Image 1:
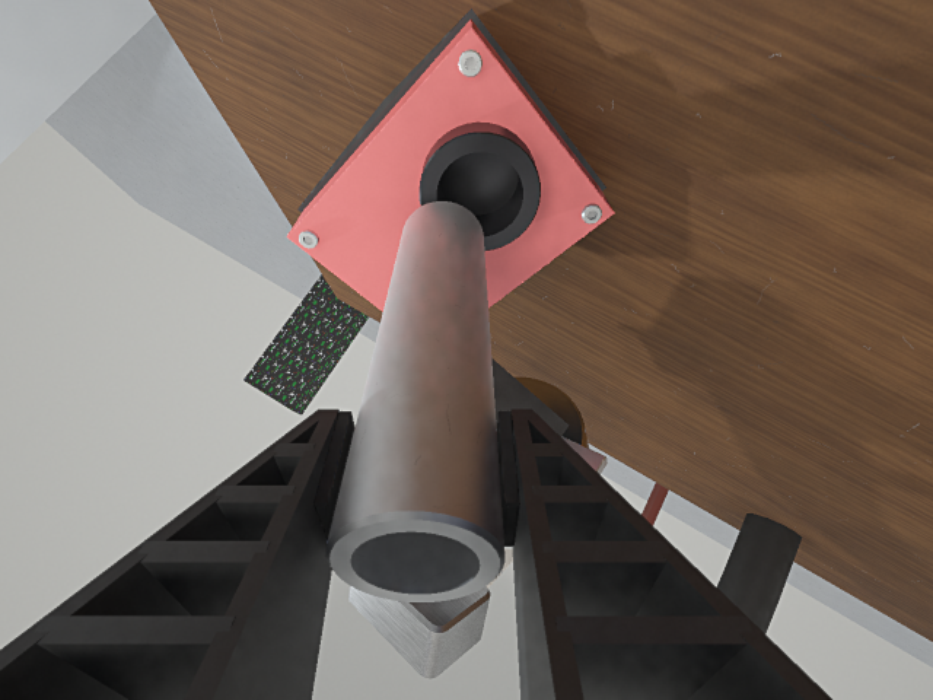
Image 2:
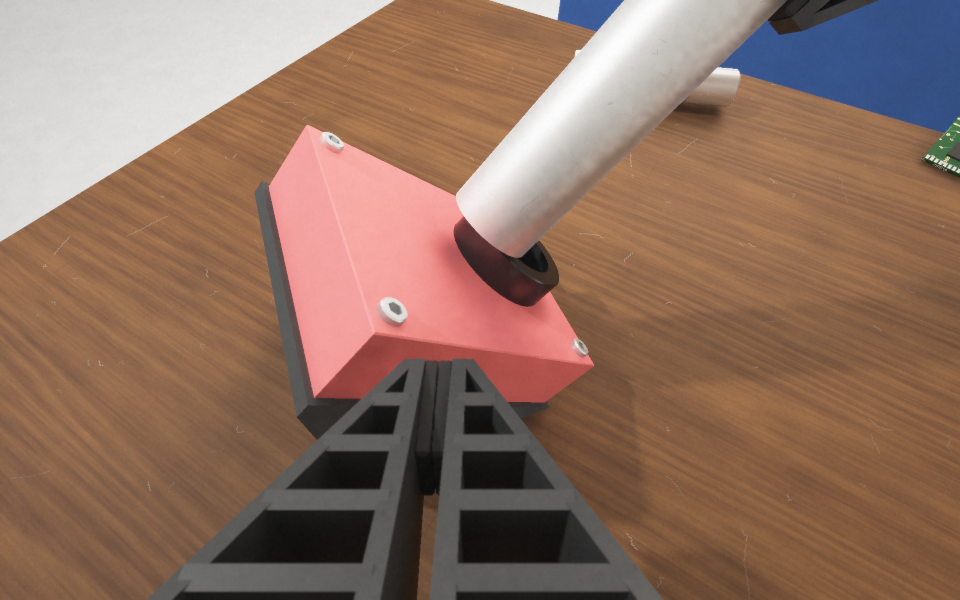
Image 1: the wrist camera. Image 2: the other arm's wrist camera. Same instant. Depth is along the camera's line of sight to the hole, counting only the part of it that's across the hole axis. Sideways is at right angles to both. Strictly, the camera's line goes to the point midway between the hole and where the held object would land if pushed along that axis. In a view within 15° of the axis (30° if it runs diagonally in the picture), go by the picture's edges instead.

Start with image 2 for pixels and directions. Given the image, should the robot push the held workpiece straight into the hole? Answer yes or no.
No. Move the held workpiece 9.4 mm to the right and 14.1 mm away from the viewer. Then slide it straight in.
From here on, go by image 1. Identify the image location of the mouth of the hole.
[479, 197]
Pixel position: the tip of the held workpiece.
[443, 241]
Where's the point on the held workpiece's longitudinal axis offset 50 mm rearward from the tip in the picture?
[434, 342]
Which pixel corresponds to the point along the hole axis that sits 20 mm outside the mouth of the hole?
[481, 227]
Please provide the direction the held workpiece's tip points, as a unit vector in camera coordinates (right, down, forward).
[0.00, -0.63, 0.78]
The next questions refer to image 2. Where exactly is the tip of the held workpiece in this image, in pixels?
[490, 223]
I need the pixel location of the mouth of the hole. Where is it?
[519, 241]
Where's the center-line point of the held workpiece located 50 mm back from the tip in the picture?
[634, 73]
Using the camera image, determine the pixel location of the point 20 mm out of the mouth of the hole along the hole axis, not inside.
[566, 194]
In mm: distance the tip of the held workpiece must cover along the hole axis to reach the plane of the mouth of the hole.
2.3 mm
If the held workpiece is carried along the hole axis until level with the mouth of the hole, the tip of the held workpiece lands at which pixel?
[485, 229]
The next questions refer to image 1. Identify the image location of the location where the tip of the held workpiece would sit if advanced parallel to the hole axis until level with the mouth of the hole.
[443, 237]
